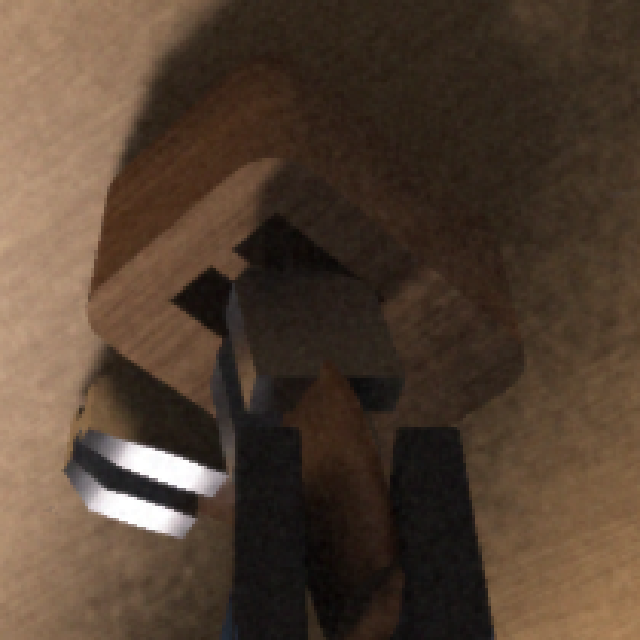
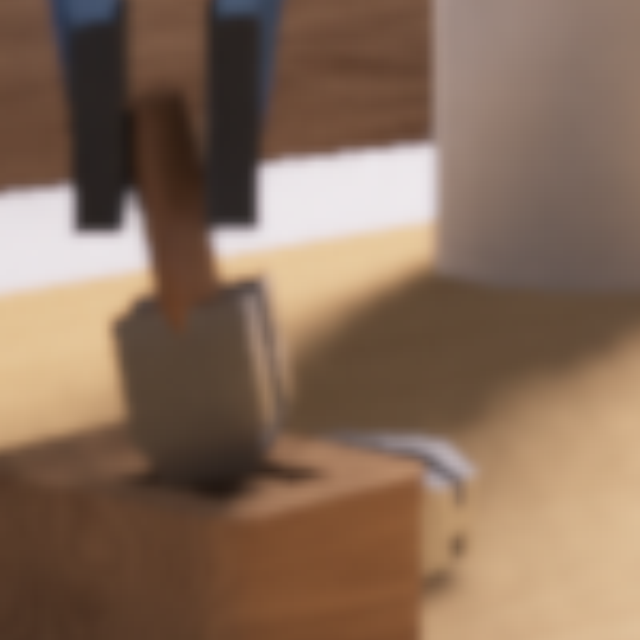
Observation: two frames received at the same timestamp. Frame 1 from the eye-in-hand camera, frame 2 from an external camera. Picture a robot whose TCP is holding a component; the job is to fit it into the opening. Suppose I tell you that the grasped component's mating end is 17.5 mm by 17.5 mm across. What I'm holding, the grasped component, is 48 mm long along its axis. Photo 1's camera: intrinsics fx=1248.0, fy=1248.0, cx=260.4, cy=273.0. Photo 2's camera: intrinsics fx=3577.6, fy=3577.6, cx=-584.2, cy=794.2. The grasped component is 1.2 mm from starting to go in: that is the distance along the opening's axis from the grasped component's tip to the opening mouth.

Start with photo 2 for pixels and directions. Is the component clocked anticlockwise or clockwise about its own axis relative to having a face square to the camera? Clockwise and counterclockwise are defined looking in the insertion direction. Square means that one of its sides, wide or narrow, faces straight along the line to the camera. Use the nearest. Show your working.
Across its tip, its midline runs from [178, 473] to [264, 461]
Square to the camera, that would run from [177, 475] to [265, 458]
So it's rolled about 13° clockwise
So: Clockwise

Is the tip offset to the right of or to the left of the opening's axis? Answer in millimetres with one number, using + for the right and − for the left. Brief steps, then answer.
Tip at [221, 467], opening at [224, 475]
Gap along the axis ≈ 1.2 mm
Pushed straight in, it lands at [221, 476]
Its miss has a component of 3.3 px to the left
Scale that way ≈ 7.96 px/mm
Offset = 3.3 / 7.96 = 0.4 mm
So: -0.4

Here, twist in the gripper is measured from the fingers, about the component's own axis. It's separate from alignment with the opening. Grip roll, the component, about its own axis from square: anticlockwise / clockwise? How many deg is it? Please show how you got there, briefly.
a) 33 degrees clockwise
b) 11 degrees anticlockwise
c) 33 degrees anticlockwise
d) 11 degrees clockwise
Across its tip, its midline runs from [178, 473] to [264, 461]
Square in the fingers, that would run from [177, 475] to [265, 459]
So it's rolled about 11° clockwise
So: d

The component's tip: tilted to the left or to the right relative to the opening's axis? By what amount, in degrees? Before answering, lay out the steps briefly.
Tip at [221, 467]
30 mm back along its center line: [179, 239]
If it were straight, that would be at [221, 235]
The difference has a component of 42.6 px to the left
At about 8.11 px/mm, that's 42.6 / 8.11 = 5.3 mm
Its tail end leans asin(5.3 / 30) = 10° that way, so its tip points to the right
So: 10 degrees right

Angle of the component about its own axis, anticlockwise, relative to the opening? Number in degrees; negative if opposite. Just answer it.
34
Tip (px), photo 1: [280, 303]
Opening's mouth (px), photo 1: [277, 299]
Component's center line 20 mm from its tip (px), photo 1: [311, 415]
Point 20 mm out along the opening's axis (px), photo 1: [278, 410]
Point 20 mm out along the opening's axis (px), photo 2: [224, 322]
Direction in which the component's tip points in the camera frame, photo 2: [0.24, 0.94, 0.25]
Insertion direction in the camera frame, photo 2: [0.07, 0.95, 0.31]
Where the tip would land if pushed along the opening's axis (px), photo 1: [280, 297]
